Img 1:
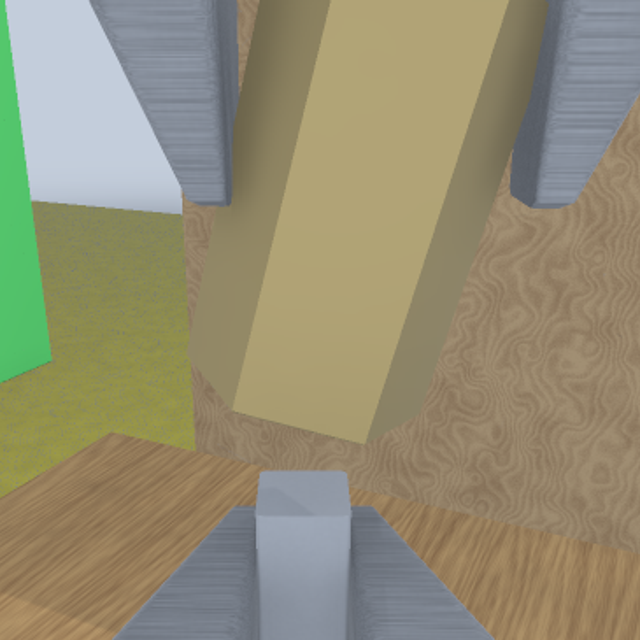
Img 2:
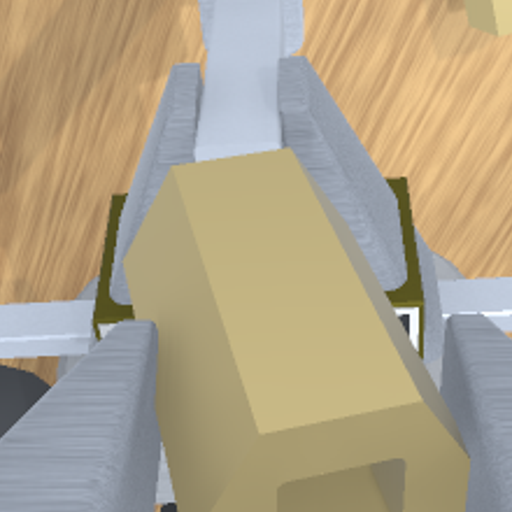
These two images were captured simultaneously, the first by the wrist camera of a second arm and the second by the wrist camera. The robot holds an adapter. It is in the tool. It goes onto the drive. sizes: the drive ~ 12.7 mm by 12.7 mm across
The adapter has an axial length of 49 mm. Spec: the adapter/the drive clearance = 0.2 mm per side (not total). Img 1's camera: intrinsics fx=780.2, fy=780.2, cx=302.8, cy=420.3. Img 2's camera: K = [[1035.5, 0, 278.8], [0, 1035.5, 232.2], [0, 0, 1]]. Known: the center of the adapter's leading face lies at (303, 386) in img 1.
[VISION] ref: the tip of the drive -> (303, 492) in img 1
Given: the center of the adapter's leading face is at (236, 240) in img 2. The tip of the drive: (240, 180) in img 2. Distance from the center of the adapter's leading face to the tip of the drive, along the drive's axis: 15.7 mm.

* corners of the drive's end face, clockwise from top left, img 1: (259, 471), (346, 471), (351, 515), (254, 515)
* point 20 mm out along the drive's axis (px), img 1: (303, 355)
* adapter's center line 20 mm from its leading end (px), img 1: (344, 237)
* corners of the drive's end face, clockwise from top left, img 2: (193, 146), (279, 141), (285, 213), (203, 218)
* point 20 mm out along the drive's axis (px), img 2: (235, 260)
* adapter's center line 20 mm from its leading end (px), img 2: (271, 332)
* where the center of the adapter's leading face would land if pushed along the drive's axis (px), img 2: (240, 179)
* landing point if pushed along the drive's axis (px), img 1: (303, 491)
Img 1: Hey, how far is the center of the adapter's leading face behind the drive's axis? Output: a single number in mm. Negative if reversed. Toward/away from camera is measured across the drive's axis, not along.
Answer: +0.2
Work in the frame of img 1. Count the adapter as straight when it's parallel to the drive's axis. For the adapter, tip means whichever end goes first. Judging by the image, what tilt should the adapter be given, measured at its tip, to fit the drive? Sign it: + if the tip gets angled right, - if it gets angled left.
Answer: 14°
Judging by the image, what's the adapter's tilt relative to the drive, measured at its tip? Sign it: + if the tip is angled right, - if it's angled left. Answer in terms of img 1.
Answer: -14°
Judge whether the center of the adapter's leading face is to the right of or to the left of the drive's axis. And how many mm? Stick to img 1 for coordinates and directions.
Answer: 0.0 mm
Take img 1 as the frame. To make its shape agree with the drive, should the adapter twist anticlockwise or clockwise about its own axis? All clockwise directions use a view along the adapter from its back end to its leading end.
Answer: anticlockwise
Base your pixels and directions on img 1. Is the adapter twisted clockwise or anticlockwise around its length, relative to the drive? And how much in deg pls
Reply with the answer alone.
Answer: 2° clockwise
